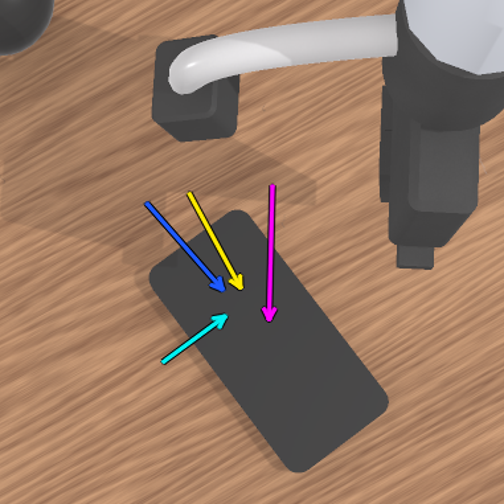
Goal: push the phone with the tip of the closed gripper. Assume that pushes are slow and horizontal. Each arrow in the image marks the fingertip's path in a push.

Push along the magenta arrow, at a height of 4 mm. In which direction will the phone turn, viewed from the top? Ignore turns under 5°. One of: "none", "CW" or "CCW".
CCW
